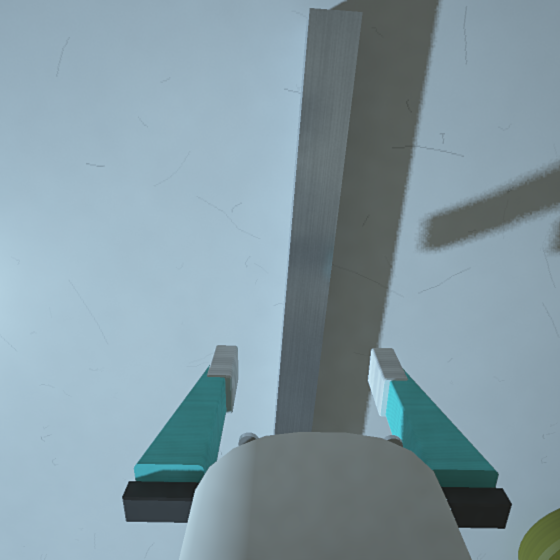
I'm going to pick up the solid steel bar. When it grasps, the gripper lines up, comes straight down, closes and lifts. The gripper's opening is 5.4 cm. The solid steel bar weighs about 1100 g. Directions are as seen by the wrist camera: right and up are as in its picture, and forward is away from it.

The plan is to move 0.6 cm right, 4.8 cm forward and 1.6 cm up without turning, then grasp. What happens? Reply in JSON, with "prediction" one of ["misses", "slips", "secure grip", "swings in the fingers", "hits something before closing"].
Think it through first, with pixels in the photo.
Open fingertips: [258, 314] and [361, 316]
Their height above the table: 1.4 cm
Way in: clear.
The fingers overlap it by 1.0 cm from their tips.
Width at the pads: 2.1 cm
Once gripped, the pads press on it head-on.
Weight: about 1100 g
Center of mass: [303, 313], 0.1 cm horizontally from the middle of where it's gripped
The pads can hold that.
Answer: {"prediction": "secure grip"}
